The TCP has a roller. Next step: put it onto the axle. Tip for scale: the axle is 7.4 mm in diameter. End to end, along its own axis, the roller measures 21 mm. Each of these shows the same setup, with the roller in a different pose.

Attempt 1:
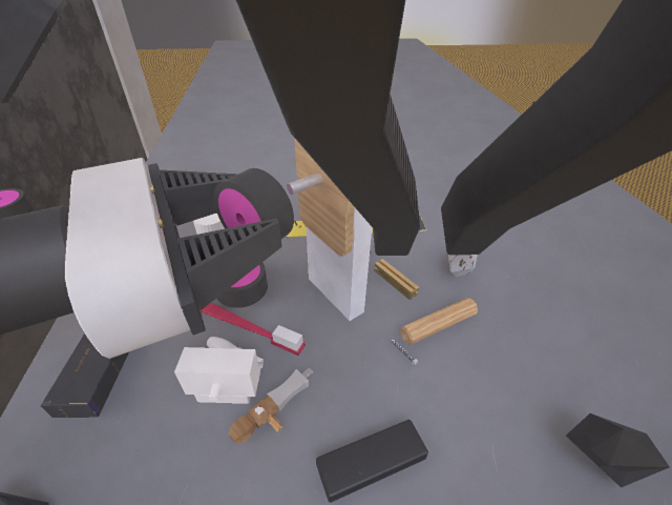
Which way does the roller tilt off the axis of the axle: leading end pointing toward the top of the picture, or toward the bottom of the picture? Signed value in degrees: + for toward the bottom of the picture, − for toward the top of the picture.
-8
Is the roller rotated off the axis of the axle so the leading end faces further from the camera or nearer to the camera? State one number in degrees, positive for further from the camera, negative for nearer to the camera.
+14
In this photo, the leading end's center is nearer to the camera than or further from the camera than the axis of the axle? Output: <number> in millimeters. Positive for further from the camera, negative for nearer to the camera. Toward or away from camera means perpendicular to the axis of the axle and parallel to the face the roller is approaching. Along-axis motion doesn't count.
+3
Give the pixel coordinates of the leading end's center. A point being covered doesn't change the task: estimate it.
[267, 203]
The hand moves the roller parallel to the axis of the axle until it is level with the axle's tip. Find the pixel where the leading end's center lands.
[290, 195]
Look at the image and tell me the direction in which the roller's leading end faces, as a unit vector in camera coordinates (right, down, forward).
[0.60, -0.50, 0.63]

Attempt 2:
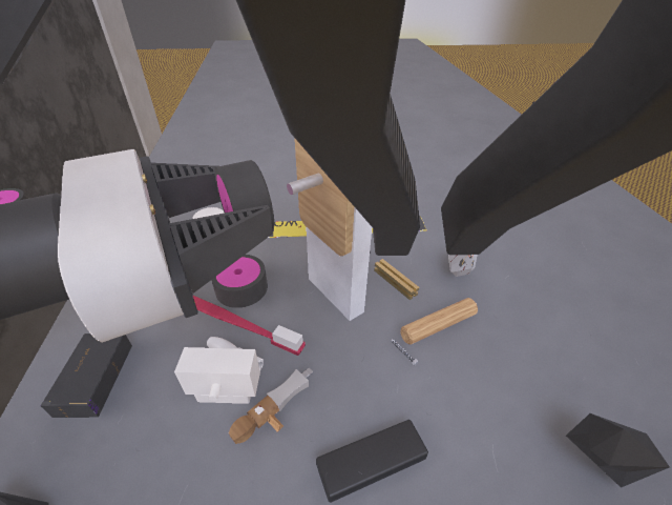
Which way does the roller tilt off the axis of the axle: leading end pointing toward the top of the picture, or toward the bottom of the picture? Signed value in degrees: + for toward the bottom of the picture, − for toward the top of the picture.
+5
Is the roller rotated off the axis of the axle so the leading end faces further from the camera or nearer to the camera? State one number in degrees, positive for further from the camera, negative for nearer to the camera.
-8
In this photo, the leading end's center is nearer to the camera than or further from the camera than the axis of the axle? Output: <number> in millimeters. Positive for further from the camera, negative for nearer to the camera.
+5
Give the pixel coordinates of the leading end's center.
[261, 197]
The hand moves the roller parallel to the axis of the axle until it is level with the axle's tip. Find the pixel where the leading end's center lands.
[286, 188]
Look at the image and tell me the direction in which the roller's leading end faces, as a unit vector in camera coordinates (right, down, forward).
[0.89, -0.29, 0.36]
